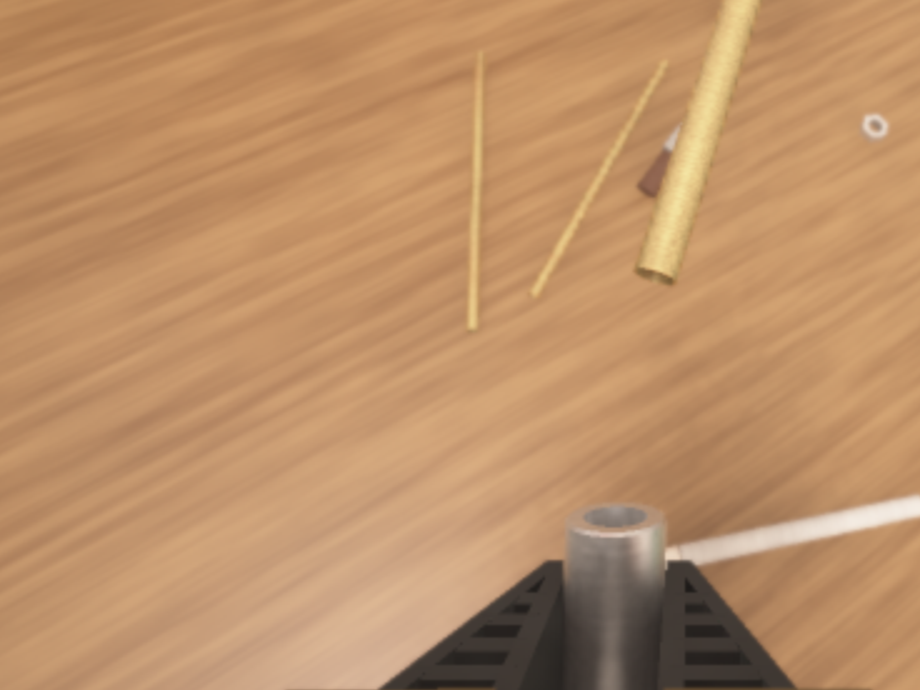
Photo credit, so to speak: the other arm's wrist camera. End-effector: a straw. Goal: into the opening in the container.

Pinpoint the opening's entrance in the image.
(615, 516)

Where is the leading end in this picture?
(654, 276)

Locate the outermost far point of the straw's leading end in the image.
(652, 282)

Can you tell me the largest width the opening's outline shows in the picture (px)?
64

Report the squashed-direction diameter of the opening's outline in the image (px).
21

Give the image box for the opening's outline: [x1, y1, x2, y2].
[583, 506, 647, 527]

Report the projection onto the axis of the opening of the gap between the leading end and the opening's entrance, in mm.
29.2

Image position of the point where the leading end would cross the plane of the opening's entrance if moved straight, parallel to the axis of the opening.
(652, 518)

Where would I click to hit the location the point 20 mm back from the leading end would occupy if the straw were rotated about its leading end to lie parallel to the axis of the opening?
(656, 118)

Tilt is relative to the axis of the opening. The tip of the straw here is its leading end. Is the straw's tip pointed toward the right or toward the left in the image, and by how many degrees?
Toward the left, 17°

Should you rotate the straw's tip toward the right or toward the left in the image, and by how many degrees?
Toward the right, 17°

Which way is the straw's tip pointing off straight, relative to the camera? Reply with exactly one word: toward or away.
toward

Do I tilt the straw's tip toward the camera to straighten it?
No.

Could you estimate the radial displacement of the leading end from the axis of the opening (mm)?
4.6
